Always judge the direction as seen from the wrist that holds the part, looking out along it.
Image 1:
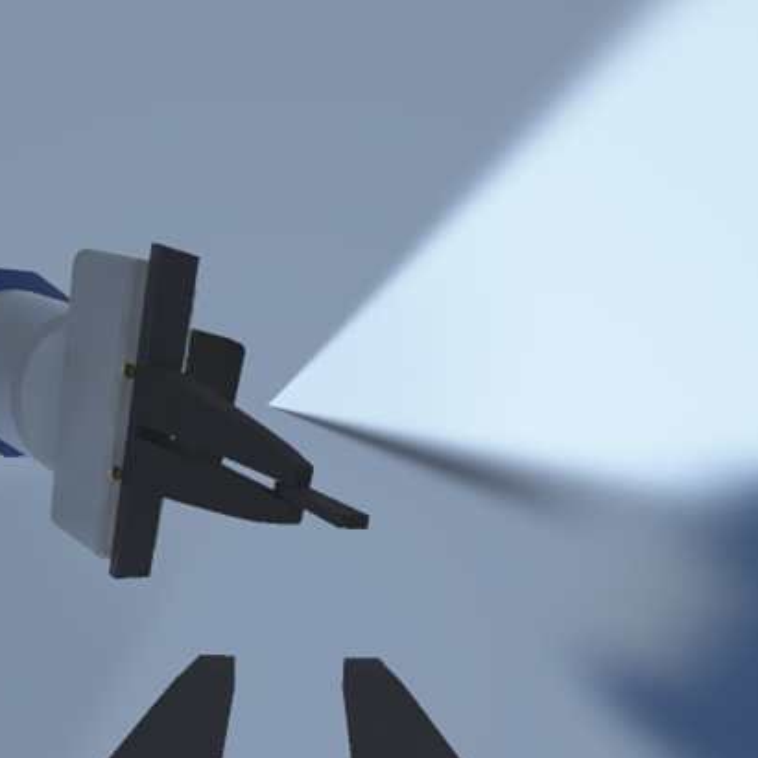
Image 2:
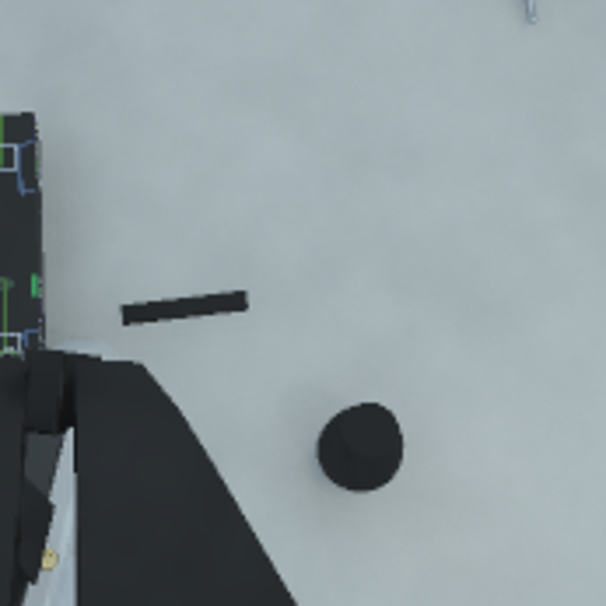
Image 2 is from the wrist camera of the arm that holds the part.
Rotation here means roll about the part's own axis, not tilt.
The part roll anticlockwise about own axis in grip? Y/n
No
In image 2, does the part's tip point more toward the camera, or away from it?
Away
